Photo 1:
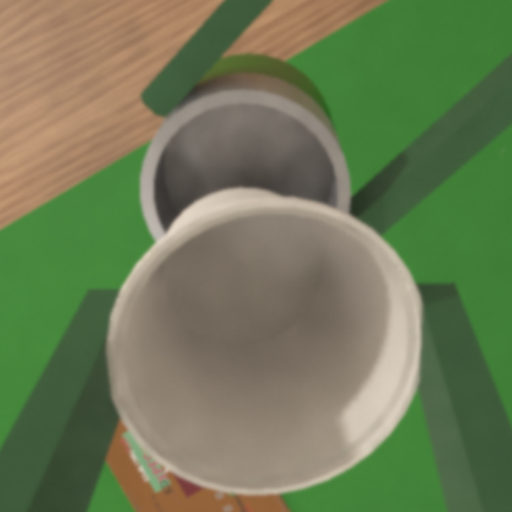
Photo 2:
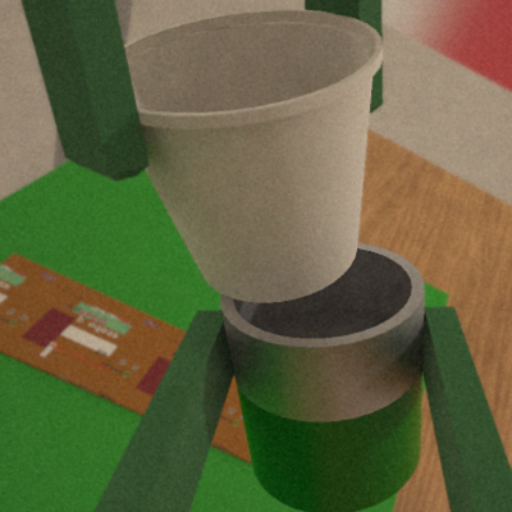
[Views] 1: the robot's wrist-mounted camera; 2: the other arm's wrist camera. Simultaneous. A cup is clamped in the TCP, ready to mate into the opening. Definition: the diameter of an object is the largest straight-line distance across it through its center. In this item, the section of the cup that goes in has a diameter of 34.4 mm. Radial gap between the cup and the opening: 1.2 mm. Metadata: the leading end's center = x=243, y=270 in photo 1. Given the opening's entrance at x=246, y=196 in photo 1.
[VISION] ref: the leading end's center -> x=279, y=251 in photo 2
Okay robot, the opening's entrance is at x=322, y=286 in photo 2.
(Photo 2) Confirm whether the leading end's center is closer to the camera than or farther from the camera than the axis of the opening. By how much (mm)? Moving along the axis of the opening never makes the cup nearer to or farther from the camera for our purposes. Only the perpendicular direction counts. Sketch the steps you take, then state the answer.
Photo 2: leading end at x=279, y=251, opening at x=322, y=286
Photo 1: leading end at x=243, y=270, opening at x=246, y=196
Let g be the gap along the axis, d the offset away from photo 2's camera, and s the offset to the right in photo 2
s ≈ -8.4 mm
In photo 2 it looks 8.6 mm out along the axis: 0.86 g + 0.51 d + 0.02 s = 8.6
In photo 1 it looks 15.1 mm out along the axis: 0.31 g + 0.81 d - 0.49 s = 15.1
Solving: g = 2.8 mm, d = 12.5 mm
=> Farther, 12.5 mm
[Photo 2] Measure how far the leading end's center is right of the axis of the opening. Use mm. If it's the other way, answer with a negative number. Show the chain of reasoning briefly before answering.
Leading end at x=279, y=251, opening at x=322, y=286
Gap along the axis ≈ 3.0 mm
Pushed straight in, it lands at x=280, y=262
Its miss has a component of 39.4 px left
Scale that way ≈ 4.69 px/mm
Offset = 39.4 / 4.69 = 8.4 mm
=> -8.4
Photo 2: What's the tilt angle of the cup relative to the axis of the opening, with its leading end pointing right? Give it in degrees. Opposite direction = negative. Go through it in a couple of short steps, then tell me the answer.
Leading end at x=279, y=251
30 mm back along its center line: x=252, y=121
If it were straight, that would be at x=261, y=112
The difference has a component of 9.1 px left
At about 5.33 px/mm, that's 9.1 / 5.33 = 1.7 mm
Its rear end leans asin(1.7 / 30) = 3° that way, so its leading end points right
=> 3
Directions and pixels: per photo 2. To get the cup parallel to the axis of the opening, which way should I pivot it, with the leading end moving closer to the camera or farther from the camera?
Closer
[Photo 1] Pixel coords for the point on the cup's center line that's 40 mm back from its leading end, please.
x=270, y=351
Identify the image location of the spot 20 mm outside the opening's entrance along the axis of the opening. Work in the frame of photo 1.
x=243, y=232
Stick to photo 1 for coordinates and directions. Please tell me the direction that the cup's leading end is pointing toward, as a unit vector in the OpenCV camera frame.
[-0.20, -0.35, 0.92]
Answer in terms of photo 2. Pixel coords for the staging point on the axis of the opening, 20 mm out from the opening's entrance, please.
x=315, y=195
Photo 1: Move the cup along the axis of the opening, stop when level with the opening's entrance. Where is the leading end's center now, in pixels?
x=244, y=264
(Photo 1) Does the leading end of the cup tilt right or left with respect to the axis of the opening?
Left
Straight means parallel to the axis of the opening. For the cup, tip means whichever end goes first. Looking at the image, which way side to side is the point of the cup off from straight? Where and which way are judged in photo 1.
Left
